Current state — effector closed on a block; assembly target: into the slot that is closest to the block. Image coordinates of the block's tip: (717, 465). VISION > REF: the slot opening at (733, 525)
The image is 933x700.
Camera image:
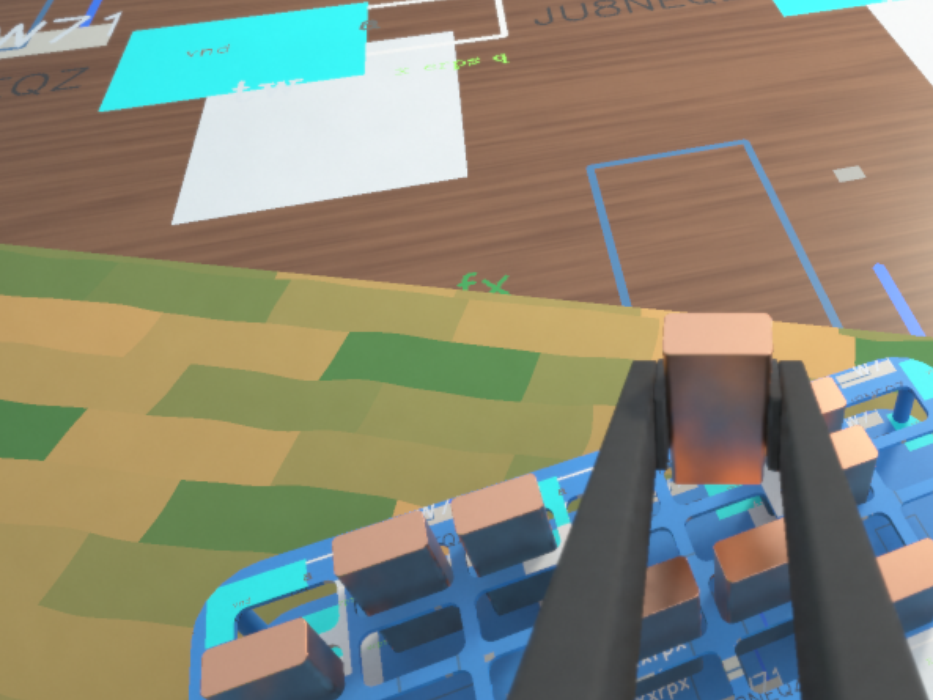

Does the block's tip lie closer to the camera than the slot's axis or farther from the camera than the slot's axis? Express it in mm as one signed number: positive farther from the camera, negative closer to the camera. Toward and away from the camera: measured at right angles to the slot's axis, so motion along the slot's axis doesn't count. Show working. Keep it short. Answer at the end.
Tip at (717, 465), slot at (733, 525)
Gap along the axis ≈ 29.3 mm
Pushed straight in, it lands at (718, 532)
Its miss has a component of 6.6 px closer to the camera
Scale that way ≈ 3.86 px/mm
Offset = 6.6 / 3.86 = 1.7 mm
Answer: -1.7
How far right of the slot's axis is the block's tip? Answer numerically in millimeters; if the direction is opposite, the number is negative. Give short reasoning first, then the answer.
Tip at (717, 465), slot at (733, 525)
Gap along the axis ≈ 29.3 mm
Pushed straight in, it lands at (718, 532)
Its miss has a component of 14.6 px left
Scale that way ≈ 4.22 px/mm
Offset = 14.6 / 4.22 = 3.5 mm
Answer: -3.5
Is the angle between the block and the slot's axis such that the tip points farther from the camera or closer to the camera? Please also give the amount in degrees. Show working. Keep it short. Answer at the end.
Tip at (717, 465)
30 mm back along its center line: (717, 375)
If it were straight, that would be at (716, 376)
The difference has a component of 0.3 px farther from the camera
At about 4.28 px/mm, that's 0.3 / 4.28 = 0.1 mm
Its tail end leans asin(0.1 / 30) = 0° that way
Answer: 0°
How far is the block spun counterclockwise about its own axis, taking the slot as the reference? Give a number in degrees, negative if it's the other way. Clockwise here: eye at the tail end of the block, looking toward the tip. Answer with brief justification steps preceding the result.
Across its tip, its midline runs from (672, 465) to (762, 465)
Matched to the slot, that would run from (675, 479) to (758, 451)
So it's rolled about 22° clockwise
Answer: -22
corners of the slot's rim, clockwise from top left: (681, 519), (764, 489), (785, 532), (699, 564)
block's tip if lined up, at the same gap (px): (734, 458)
